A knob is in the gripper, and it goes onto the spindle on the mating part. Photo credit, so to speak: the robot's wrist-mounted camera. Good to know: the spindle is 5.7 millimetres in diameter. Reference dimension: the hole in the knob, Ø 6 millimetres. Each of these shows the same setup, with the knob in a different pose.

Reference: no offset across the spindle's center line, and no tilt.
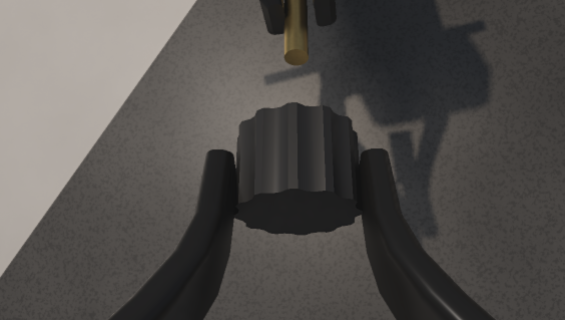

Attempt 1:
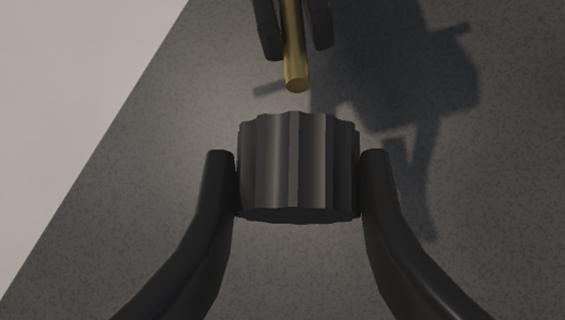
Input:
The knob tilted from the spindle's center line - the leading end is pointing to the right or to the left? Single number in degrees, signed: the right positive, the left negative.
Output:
6
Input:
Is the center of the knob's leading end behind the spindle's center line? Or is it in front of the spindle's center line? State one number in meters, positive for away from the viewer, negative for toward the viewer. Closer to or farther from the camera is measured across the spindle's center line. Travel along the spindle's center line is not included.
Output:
-0.0029
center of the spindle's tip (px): (298, 85)
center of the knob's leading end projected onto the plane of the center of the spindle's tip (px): (293, 78)
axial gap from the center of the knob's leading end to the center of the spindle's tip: 0.0143 m

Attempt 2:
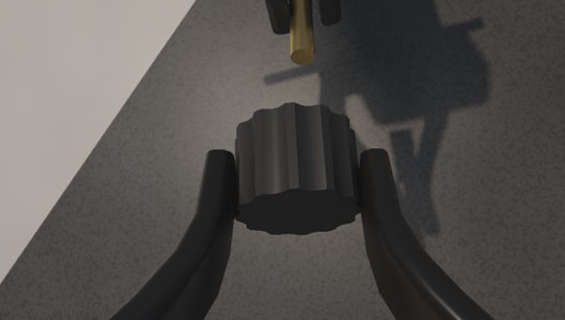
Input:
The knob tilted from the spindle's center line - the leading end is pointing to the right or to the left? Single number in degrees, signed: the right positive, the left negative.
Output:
-1
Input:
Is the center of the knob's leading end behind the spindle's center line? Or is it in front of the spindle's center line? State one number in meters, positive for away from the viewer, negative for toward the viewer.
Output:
-0.0001
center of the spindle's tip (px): (302, 57)
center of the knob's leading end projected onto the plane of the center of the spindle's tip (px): (292, 57)
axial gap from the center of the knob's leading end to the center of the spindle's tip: 0.0216 m

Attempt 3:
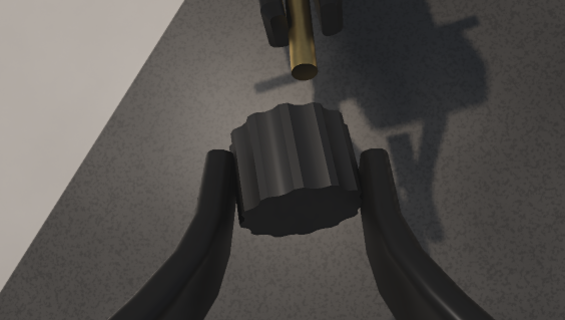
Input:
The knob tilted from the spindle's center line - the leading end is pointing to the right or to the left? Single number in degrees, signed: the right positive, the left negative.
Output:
-5
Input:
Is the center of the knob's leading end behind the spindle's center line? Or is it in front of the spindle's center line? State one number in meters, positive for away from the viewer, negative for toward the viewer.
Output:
0.0060
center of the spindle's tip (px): (304, 72)
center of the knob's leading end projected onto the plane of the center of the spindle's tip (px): (285, 91)
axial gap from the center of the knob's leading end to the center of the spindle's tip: 0.0121 m

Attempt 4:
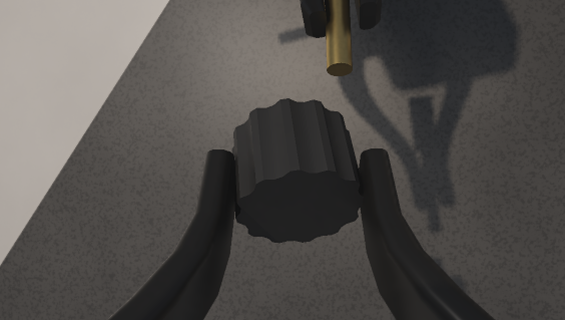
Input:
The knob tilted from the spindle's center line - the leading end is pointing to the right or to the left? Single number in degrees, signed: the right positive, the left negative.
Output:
-7
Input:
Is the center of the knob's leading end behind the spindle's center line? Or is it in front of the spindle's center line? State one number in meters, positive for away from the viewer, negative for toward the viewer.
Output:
0.0031
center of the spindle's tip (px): (339, 69)
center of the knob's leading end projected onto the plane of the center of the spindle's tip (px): (290, 78)
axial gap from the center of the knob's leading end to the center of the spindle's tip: 0.0155 m

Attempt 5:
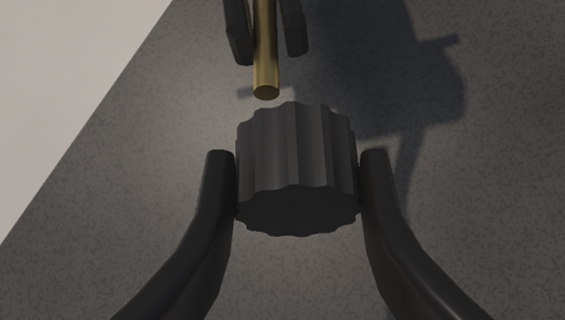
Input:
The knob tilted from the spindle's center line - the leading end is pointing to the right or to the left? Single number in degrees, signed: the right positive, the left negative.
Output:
0
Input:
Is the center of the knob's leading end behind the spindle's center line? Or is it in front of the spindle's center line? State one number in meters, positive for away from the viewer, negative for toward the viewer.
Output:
0.0027
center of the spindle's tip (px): (266, 93)
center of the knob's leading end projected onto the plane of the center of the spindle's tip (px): (293, 99)
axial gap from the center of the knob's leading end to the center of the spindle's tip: 0.0100 m

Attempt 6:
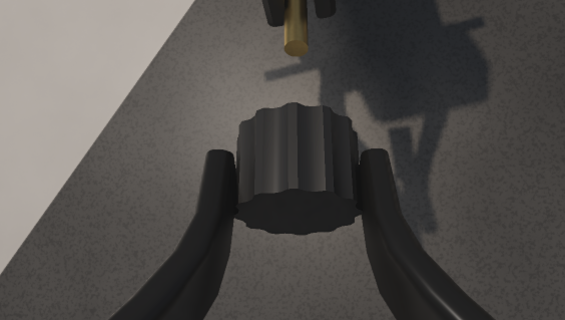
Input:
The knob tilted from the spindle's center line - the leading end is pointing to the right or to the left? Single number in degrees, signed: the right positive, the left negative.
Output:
0
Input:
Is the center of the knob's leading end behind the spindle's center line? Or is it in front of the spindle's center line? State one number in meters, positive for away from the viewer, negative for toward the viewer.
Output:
0.0000
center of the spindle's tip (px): (296, 48)
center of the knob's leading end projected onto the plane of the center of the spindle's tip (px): (296, 48)
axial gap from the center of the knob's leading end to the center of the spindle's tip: 0.0241 m

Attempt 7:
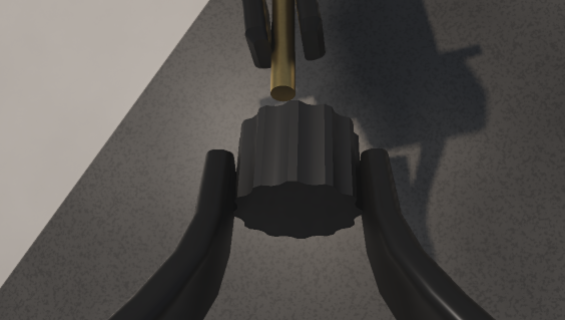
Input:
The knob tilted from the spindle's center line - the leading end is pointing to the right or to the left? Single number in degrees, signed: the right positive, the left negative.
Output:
2
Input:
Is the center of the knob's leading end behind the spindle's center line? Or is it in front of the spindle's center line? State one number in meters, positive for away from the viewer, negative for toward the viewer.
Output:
0.0009
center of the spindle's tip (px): (283, 93)
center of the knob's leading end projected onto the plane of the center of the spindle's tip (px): (298, 96)
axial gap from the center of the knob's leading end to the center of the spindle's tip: 0.0114 m
